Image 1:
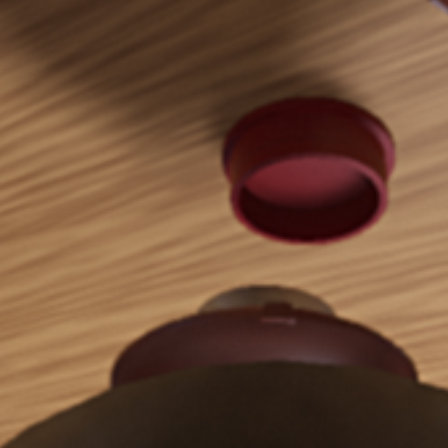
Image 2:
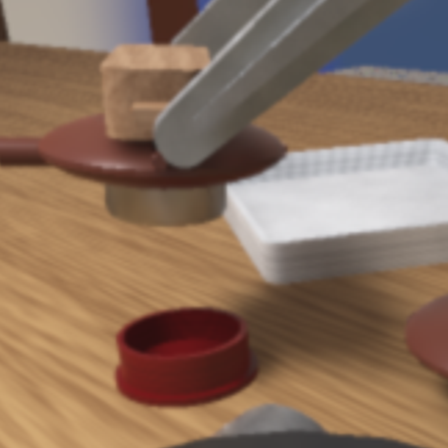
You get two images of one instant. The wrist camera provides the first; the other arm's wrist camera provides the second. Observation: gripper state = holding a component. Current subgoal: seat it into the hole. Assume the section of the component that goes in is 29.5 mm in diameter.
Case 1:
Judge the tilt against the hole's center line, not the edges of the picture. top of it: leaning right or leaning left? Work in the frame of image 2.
right
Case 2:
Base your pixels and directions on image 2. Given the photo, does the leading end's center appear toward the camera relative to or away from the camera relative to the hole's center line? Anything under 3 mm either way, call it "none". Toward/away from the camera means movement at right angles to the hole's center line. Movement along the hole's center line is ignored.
Away
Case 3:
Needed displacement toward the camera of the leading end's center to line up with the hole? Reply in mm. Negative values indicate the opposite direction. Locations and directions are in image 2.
8.7
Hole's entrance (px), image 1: (309, 203)
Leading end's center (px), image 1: (266, 323)
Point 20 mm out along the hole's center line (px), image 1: (309, 287)
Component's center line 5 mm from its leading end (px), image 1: (266, 345)
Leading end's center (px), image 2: (167, 211)
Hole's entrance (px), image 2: (182, 331)
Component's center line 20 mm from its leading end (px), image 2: (163, 126)
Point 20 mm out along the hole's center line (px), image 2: (172, 255)
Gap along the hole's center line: 28.4 mm
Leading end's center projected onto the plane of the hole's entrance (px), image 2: (181, 318)
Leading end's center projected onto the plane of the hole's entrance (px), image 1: (267, 202)
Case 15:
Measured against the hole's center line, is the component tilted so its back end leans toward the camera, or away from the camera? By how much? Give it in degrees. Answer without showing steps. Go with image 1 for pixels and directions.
Toward, 5°
